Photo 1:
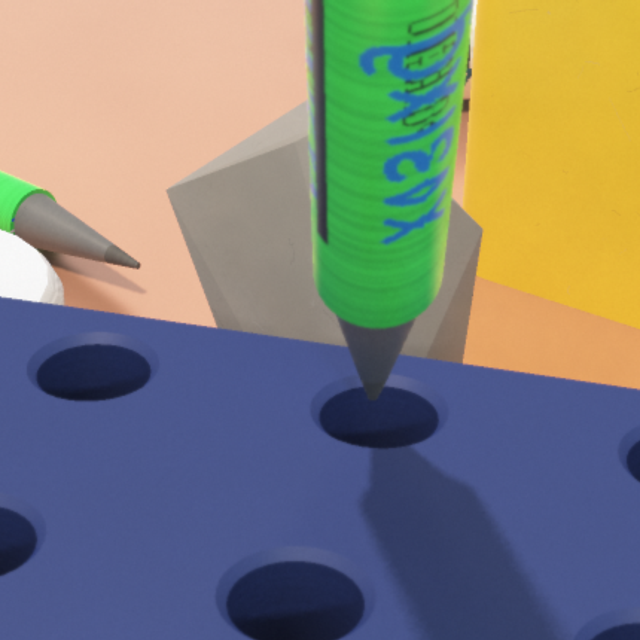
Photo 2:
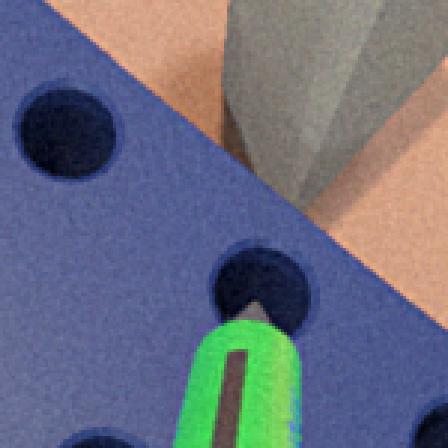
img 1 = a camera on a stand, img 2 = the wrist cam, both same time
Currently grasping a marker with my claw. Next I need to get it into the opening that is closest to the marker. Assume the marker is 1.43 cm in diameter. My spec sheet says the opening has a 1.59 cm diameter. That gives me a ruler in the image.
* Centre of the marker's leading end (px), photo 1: (372, 395)
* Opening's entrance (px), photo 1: (379, 409)
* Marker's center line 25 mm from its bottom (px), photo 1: (376, 304)
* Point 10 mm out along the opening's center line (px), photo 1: (381, 344)
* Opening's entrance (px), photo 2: (264, 292)
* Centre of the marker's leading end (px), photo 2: (254, 306)
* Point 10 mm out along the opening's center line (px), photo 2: (279, 275)
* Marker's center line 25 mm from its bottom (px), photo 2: (248, 353)
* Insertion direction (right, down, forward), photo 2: [-0.27, 0.47, 0.84]
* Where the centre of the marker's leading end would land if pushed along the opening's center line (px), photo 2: (247, 314)
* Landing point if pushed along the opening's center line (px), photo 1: (371, 428)
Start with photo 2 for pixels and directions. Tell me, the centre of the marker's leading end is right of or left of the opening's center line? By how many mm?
3 mm left
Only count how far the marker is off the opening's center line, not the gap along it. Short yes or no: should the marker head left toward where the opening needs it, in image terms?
No
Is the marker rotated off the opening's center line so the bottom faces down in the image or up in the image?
Up
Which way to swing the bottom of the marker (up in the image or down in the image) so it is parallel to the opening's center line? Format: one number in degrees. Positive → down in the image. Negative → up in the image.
30
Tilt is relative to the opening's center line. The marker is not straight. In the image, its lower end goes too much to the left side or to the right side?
right
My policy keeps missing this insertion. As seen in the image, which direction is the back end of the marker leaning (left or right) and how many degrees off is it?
Left, 13 degrees
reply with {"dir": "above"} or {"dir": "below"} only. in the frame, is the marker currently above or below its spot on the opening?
{"dir": "below"}
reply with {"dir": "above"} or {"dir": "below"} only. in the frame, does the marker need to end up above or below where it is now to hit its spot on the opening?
{"dir": "above"}
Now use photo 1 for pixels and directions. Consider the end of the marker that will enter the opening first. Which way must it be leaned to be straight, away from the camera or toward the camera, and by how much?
Toward the camera, 33°
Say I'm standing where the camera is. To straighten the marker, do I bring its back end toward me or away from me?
Away
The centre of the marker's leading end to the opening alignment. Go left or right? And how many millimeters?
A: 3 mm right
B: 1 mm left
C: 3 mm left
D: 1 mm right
D
